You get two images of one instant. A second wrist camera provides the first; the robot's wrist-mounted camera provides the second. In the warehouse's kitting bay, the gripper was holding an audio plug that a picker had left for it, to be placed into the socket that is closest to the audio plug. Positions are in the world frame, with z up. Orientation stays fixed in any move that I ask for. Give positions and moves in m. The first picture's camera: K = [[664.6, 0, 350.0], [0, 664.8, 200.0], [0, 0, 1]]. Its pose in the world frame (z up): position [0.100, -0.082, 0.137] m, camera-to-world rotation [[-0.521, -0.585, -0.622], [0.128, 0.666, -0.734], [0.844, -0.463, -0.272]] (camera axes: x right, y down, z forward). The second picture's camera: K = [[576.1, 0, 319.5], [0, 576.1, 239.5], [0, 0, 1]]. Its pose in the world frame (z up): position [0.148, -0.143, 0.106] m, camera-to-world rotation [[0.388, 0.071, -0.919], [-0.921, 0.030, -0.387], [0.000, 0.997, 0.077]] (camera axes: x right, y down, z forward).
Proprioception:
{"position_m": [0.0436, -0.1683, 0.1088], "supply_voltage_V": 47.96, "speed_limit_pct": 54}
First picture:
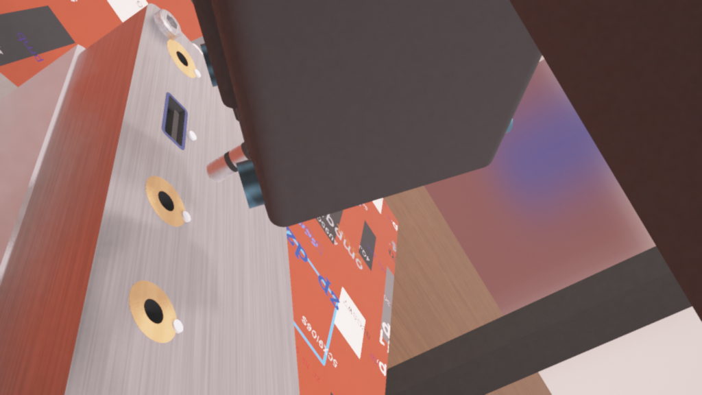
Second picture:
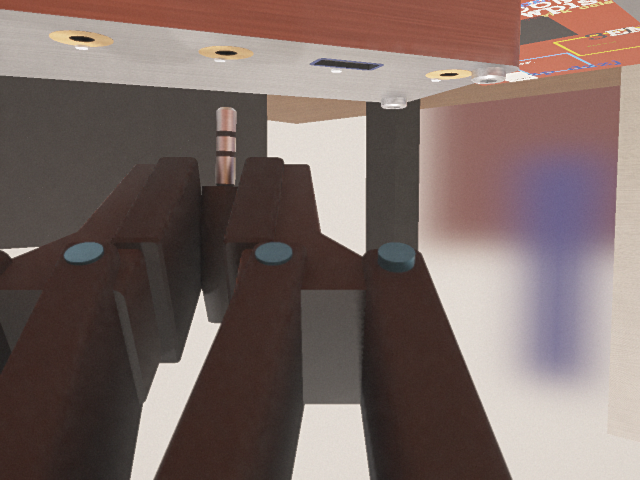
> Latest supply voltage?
47.96 V

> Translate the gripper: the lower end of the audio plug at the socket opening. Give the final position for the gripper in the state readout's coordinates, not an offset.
[0.0436, -0.1684, 0.0991]
